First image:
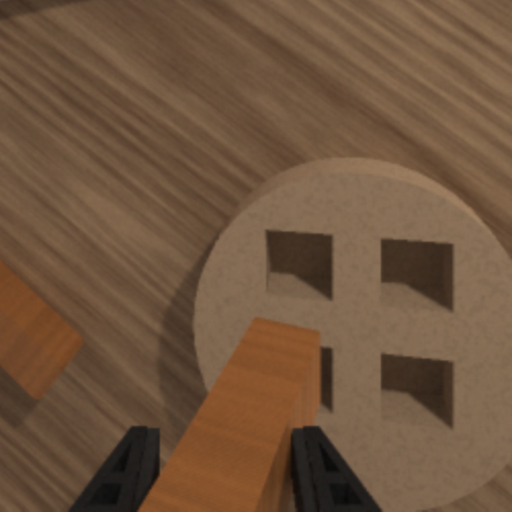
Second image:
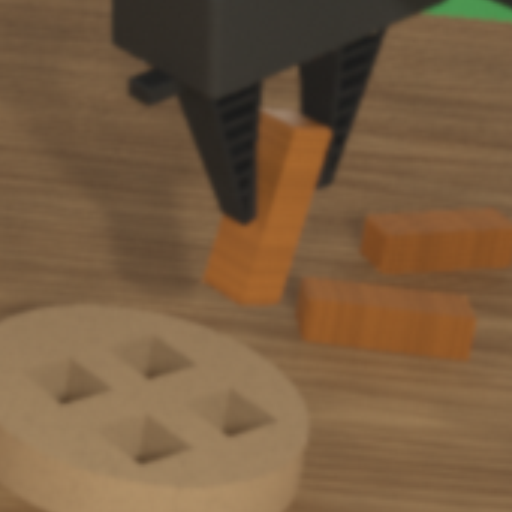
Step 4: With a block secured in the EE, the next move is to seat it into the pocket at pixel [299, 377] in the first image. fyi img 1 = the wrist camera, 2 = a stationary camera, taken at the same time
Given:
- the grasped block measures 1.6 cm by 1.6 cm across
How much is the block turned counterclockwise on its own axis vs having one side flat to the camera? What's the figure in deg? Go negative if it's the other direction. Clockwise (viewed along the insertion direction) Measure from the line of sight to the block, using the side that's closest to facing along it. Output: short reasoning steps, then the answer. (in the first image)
Across its tip, its midline runs from (259, 347) to (317, 362)
Square to the camera, that would run from (261, 337) to (315, 372)
So it's rolled about 22° counterclockwise
Answer: 22
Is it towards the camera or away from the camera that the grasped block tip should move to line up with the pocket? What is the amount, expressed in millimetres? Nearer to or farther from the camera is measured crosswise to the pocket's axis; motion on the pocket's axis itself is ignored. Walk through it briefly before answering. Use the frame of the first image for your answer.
The first image: tip at (288, 354), pocket at (299, 377)
The second image: tip at (239, 294), pocket at (150, 356)
Let g be the gap along the axis, d the offset away from the first image's camera, and s the offset to the right in the first image
s ≈ -3.4 mm
In the first image it looks -3.9 mm out along the axis: 0.57 g + 0.82 d + 0.01 s = -3.9
In the second image it looks 22.7 mm out along the axis: 0.88 g + 0.36 d - 0.32 s = 22.7
Solving: g = 37.0 mm, d = -30.4 mm
Answer: away, 30.4 mm
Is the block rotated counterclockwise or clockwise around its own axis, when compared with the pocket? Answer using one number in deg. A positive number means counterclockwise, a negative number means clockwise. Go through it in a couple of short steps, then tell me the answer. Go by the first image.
Across its tip, its midline runs from (259, 347) to (317, 362)
Matched to the pocket, that would run from (259, 347) to (317, 362)
So it's rolled about 0°
Answer: 0
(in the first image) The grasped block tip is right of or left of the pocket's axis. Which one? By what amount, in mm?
left, 3.4 mm
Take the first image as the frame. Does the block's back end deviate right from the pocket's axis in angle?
no
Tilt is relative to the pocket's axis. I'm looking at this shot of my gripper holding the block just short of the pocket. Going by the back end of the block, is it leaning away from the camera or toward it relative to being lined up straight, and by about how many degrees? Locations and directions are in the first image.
Away from the camera, 2°
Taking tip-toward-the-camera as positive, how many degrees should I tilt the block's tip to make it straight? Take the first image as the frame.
-2 degrees
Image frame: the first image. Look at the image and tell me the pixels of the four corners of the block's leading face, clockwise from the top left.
(259, 319), (317, 332), (317, 392), (260, 376)
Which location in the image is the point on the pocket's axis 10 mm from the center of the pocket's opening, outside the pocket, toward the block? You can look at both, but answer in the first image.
(297, 400)
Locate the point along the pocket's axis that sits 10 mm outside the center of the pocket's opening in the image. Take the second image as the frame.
(155, 328)
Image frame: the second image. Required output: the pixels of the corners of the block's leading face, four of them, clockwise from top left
(206, 284), (239, 283), (273, 304), (240, 305)
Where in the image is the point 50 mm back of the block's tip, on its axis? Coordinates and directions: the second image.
(288, 136)
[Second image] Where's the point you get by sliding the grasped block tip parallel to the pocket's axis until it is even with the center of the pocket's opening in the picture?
(221, 404)
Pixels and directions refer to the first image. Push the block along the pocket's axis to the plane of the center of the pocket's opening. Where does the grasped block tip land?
(296, 278)
